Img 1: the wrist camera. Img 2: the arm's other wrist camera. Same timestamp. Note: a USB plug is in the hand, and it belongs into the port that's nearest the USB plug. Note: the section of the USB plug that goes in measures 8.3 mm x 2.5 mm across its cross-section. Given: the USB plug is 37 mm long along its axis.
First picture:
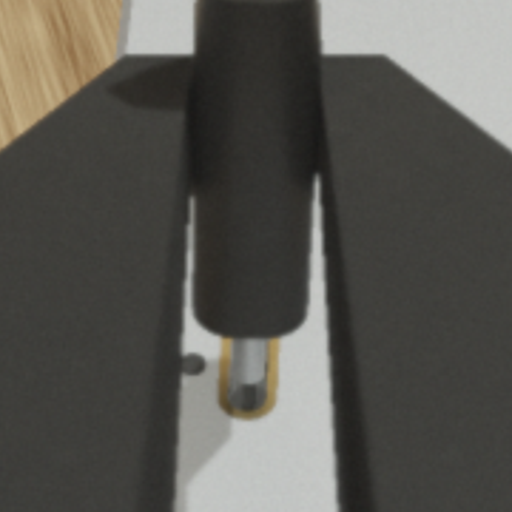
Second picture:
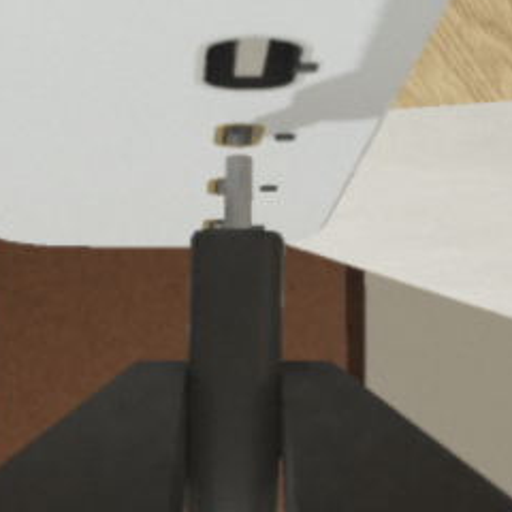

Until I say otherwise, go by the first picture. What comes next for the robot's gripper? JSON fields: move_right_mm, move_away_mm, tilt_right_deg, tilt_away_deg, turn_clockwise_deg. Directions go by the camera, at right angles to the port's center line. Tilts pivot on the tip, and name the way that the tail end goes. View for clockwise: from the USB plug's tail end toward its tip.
{"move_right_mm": 0.1, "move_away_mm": 0.0, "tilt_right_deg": -1, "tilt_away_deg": -2, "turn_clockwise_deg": 2}
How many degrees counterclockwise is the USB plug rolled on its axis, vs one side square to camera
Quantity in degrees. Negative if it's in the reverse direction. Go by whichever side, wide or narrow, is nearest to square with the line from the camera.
1
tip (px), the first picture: x=247, y=345
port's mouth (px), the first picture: x=248, y=367
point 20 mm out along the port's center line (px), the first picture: x=247, y=179
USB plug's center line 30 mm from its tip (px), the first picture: x=257, y=35
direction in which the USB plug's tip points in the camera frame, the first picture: [-0.02, 0.76, 0.65]
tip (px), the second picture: x=239, y=161
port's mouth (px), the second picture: x=238, y=135
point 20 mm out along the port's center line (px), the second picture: x=238, y=351
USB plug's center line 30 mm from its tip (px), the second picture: x=232, y=488
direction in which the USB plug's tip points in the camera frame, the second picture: [0.02, -1.00, 0.04]
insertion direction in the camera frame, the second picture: [0.00, -1.00, 0.07]
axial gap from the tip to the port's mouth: 2.5 mm
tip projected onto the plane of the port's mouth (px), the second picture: x=239, y=135
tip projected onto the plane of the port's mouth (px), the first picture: x=248, y=367
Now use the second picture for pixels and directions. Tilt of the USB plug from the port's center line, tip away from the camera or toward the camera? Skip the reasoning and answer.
toward
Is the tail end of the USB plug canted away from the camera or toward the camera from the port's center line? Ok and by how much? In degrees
away, 2°
